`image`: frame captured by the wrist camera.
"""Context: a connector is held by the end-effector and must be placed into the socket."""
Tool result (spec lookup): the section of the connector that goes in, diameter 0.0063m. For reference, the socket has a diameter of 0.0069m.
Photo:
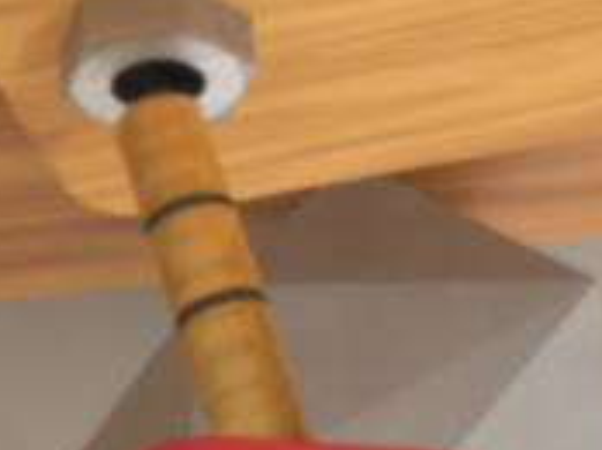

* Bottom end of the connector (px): (154, 109)
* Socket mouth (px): (158, 84)
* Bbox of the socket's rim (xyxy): [109, 58, 207, 110]
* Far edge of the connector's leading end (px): (155, 125)
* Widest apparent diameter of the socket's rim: 97 px
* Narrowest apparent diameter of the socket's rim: 52 px
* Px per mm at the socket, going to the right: 14.2
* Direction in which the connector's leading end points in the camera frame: [-0.34, -0.85, 0.40]
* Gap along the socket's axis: 2.3 mm
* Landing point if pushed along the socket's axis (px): (152, 81)
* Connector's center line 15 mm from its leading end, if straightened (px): (169, 299)
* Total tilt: 12 degrees
